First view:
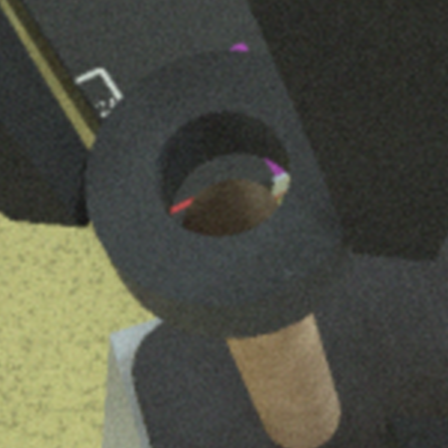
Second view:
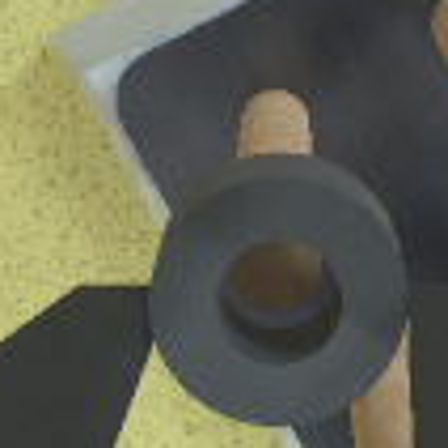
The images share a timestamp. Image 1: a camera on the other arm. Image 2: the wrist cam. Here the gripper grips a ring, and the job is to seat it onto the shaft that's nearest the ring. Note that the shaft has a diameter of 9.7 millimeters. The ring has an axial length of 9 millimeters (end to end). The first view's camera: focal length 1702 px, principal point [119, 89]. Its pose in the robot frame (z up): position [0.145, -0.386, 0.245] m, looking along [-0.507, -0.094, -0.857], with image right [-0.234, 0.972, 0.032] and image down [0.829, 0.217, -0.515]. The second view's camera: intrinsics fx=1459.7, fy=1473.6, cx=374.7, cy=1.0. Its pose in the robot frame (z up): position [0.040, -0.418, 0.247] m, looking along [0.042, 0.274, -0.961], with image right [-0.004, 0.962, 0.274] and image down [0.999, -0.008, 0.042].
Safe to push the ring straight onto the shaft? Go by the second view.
Yes. It's lined up and straight, so guide it straight on.
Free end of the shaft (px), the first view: [232, 226]
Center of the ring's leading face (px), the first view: [235, 213]
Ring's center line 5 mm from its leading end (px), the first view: [227, 191]
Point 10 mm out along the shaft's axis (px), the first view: [216, 183]
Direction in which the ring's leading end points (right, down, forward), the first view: [0.20, 0.45, 0.87]
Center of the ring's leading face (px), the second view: [279, 270]
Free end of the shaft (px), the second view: [273, 265]
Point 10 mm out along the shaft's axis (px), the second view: [273, 301]
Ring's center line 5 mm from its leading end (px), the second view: [279, 288]
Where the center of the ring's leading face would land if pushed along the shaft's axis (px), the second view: [279, 262]
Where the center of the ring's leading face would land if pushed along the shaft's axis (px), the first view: [239, 223]

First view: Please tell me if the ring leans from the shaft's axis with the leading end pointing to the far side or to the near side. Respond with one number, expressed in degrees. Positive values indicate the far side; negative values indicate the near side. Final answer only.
0
